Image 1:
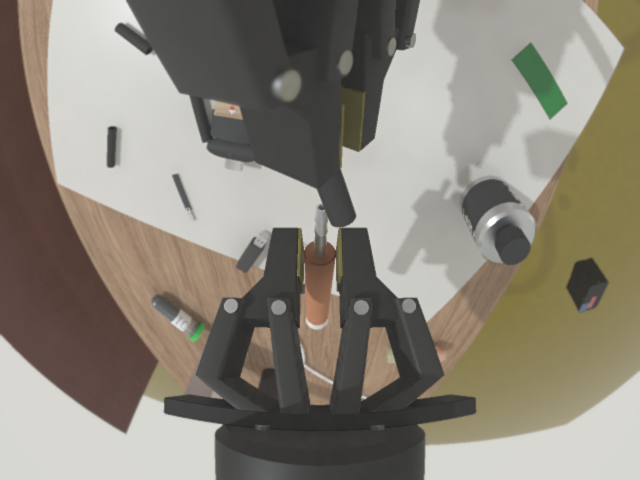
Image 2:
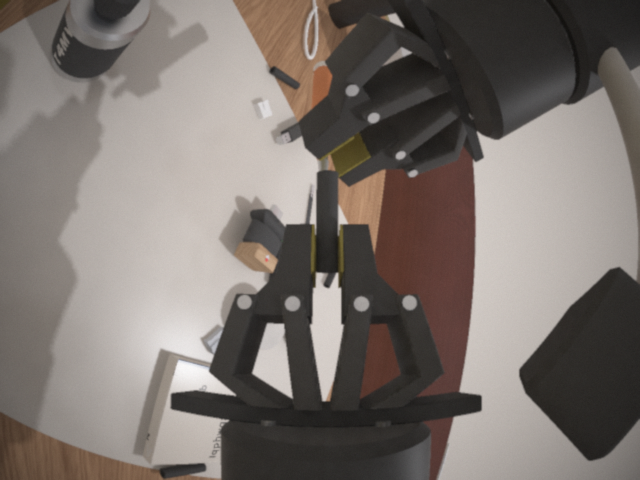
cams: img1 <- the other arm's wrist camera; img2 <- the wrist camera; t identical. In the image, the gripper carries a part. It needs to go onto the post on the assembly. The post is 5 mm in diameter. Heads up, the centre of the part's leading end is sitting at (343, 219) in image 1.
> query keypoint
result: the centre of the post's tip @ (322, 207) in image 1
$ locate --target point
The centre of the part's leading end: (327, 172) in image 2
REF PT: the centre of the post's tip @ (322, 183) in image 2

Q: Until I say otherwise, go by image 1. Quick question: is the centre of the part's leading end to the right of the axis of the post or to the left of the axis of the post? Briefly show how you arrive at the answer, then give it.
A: Leading end at (343, 219), post at (322, 207)
Gap along the axis ≈ 1.9 mm
Pushed straight on, it lands at (342, 223)
Its miss has a component of 22.2 px to the right
Scale that way ≈ 3.07 px/mm
Offset = 22.2 / 3.07 = 7.2 mm
So: Right
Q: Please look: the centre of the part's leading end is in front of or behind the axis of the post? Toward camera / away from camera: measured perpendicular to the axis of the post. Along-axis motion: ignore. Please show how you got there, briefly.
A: Image 1: leading end at (343, 219), post at (322, 207)
Image 2: leading end at (327, 172), post at (322, 183)
Let g be the gap along the axis, d the offset away from image 1's camera, and s the offset to the right in image 1
s ≈ 7.2 mm
In image 1 it looks -3.5 mm out along the axis: 0.7 g + 0.71 d - 0.04 s = -3.5
In image 2 it looks 1.7 mm across the axis (right is positive): -0.86 d - 0.51 s = 1.7
Solving: g = 1.7 mm, d = -6.2 mm
So: In front
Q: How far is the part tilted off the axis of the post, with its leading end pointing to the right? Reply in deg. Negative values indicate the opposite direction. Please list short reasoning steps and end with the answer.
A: Leading end at (343, 219)
10 mm back along its center line: (333, 192)
If it were straight, that would be at (346, 196)
The difference has a component of 12.9 px to the left
At about 3.42 px/mm, that's 12.9 / 3.42 = 3.8 mm
Its tail end leans asin(3.8 / 10) = 22° that way, so its leading end points to the right
So: 22
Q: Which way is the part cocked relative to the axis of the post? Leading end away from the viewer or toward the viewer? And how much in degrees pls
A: Toward, 14 deg
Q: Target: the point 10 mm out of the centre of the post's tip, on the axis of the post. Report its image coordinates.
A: (323, 185)
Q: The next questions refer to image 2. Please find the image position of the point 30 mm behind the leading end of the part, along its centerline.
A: (327, 250)
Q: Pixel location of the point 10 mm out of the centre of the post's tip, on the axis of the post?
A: (322, 203)
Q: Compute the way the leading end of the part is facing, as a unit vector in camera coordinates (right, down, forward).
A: [0.01, -1.00, 0.02]
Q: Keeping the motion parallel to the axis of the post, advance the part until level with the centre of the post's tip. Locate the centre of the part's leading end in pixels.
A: (327, 169)
